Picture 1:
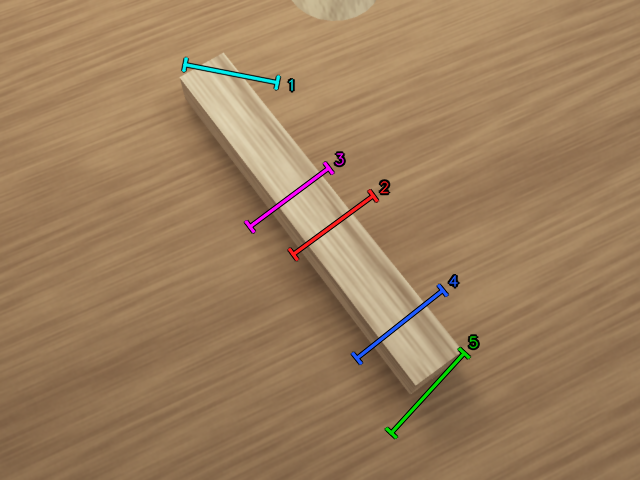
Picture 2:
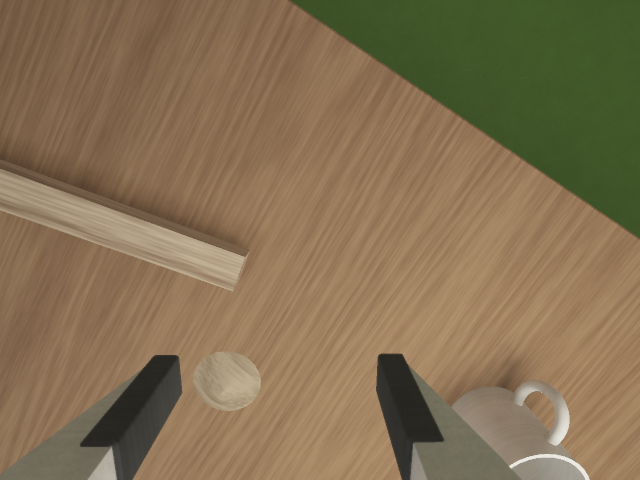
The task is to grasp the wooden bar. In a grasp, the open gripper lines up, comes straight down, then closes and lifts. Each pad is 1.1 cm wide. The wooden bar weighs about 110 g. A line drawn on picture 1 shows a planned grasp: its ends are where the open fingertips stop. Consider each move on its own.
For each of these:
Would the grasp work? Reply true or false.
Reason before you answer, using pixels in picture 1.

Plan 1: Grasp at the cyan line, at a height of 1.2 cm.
Open fingertips: [185, 64] and [277, 82]
Way in: clear.
The fingers overlap it by 1.2 cm from their tips.
They meet a corner or a slope.
That's too steep for friction to hold.
Answer: false

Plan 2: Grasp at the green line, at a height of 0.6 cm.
Open fingertips: [391, 432] and [464, 353]
Way in: clear.
The fingers overlap it by 1.8 cm from their tips.
They meet a corner or a slope.
That's too steep for friction to hold.
Answer: false

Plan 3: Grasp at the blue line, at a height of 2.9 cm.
Open fingertips: [356, 358] and [442, 290]
Way in: clear.
Between the pads: nothing. They close 0.5 cm short of it.
Answer: false
